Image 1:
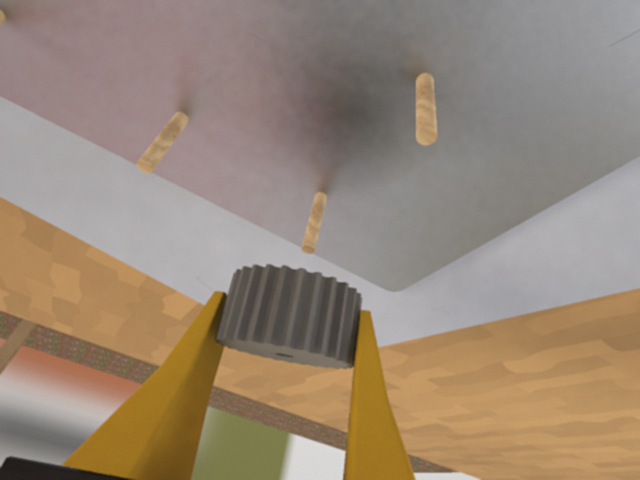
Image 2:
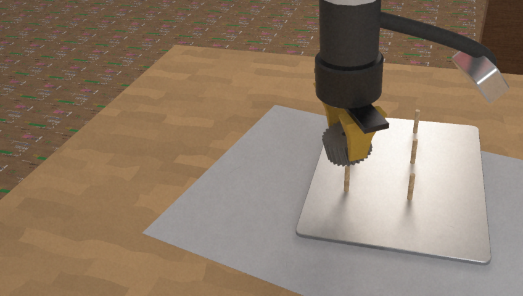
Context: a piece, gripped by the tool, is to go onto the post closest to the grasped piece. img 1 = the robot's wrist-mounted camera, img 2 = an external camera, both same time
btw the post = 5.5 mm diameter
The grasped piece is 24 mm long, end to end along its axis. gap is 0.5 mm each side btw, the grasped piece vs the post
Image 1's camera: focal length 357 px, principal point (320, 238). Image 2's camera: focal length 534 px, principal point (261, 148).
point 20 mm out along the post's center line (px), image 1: (297, 291)
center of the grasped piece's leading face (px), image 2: (349, 151)
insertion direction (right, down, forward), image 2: [0.05, 0.83, 0.56]
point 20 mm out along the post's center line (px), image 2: (348, 151)
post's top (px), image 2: (347, 166)

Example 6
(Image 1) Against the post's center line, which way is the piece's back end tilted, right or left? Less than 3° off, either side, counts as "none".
none

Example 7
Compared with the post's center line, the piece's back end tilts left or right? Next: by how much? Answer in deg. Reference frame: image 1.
right, 2°
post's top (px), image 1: (308, 249)
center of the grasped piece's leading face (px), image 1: (297, 289)

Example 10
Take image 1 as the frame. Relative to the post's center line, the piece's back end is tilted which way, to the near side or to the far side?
far side

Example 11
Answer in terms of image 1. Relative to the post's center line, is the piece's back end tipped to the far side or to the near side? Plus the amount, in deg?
far side, 15°
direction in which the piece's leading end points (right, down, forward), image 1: [0.17, -0.89, 0.42]

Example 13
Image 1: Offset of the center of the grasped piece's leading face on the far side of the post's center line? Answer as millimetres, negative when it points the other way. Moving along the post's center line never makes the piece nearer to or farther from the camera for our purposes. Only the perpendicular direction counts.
-1

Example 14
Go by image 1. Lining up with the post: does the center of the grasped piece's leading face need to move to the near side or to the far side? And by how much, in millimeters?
far side, 1 mm
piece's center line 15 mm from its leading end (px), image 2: (346, 140)
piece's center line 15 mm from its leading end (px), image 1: (289, 329)
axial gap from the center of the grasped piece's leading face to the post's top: 20 mm
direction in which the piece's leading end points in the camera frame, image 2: [0.30, 0.76, 0.58]
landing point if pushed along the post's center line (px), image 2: (348, 166)
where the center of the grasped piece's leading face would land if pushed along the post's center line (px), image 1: (307, 247)
